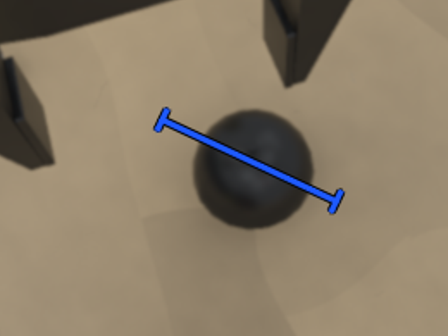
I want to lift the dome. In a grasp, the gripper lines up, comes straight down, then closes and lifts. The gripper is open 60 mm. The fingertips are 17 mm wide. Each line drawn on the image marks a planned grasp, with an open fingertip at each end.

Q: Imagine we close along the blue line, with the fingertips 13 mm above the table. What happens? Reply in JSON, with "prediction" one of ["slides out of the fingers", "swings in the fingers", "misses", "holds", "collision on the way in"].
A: {"prediction": "slides out of the fingers"}
